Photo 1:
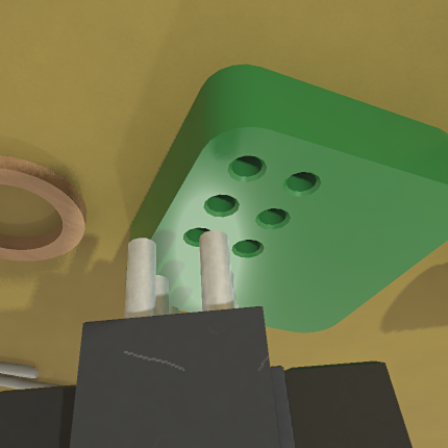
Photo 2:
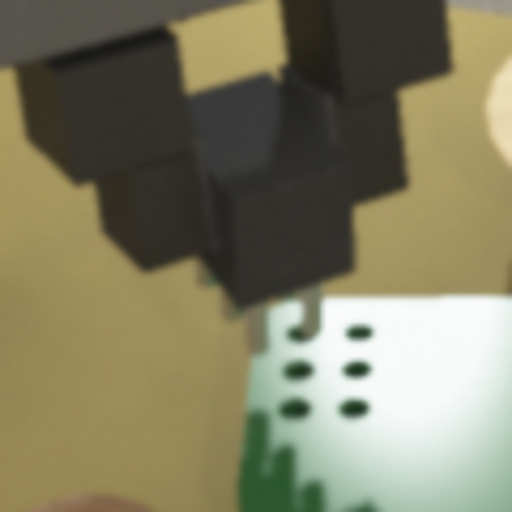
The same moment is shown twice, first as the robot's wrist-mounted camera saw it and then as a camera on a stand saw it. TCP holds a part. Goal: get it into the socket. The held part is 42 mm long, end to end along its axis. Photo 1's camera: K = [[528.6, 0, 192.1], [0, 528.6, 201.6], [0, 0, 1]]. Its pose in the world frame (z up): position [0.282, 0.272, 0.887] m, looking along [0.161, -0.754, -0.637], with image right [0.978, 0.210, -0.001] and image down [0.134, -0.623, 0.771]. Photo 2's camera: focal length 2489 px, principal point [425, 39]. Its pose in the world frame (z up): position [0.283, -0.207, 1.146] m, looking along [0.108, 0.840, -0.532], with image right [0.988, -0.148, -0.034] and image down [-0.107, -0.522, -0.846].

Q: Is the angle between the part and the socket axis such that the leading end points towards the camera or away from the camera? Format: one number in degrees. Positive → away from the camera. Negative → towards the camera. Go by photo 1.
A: -1
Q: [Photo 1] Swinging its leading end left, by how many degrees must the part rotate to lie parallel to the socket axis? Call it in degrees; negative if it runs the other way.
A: -2
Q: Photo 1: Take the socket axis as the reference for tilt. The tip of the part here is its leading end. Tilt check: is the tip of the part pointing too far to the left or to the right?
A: left
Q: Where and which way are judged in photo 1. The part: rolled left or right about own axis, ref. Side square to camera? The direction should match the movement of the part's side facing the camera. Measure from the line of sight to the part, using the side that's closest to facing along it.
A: Left
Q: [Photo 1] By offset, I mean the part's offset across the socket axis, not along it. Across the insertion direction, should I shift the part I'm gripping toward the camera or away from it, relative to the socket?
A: I should shift it away from the camera.
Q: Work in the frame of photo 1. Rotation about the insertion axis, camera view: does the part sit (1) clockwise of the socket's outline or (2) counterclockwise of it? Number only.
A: 2
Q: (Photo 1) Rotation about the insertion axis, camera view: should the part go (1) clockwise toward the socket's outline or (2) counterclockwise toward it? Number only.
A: 1
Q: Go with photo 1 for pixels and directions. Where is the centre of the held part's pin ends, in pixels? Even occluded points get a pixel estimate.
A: [188, 278]
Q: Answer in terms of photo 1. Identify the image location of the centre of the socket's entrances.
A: [247, 212]
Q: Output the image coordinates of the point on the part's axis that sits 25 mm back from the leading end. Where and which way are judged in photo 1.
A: [192, 420]
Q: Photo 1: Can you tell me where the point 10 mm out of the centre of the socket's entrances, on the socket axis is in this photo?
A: [250, 252]
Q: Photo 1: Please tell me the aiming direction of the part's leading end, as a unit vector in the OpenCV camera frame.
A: [-0.03, -0.78, 0.62]
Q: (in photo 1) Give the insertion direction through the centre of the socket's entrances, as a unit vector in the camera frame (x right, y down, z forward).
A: [0.00, -0.77, 0.64]
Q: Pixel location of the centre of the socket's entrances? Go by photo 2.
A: [328, 370]
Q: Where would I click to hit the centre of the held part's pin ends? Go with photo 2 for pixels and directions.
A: [259, 305]
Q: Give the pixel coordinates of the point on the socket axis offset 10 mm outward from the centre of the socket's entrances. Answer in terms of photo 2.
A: [325, 331]
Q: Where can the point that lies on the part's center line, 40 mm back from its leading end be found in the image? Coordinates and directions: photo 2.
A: [252, 142]
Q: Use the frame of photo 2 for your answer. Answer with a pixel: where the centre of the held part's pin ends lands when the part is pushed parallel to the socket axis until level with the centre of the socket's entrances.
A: [265, 375]
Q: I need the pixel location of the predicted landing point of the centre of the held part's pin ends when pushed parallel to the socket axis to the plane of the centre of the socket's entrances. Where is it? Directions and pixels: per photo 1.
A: [188, 202]
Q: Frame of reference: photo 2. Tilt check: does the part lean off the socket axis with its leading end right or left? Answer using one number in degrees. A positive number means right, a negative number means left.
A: -2
